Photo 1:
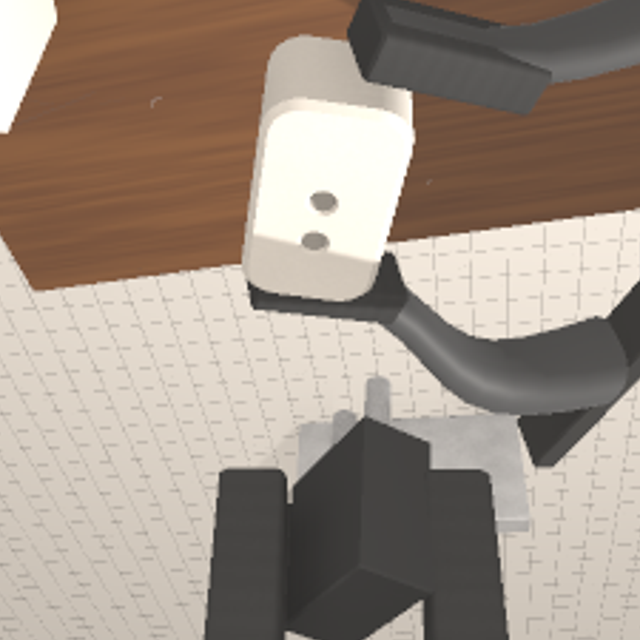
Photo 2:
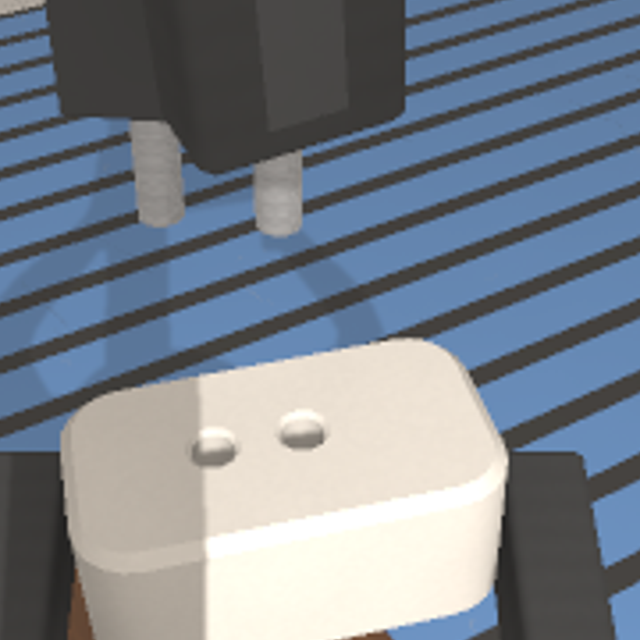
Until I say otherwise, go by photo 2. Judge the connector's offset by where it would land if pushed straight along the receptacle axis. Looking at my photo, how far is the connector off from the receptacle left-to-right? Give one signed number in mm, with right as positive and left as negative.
-1.3 mm
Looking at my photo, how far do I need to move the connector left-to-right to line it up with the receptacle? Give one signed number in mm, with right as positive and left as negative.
+1.3 mm
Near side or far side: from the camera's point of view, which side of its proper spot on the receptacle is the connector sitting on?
Near side
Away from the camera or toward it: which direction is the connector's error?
Toward the camera.
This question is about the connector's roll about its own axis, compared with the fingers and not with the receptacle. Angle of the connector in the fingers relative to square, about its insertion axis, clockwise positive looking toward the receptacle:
+31°
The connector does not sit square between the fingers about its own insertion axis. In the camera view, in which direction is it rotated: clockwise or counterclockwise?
Clockwise
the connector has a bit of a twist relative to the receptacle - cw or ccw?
cw
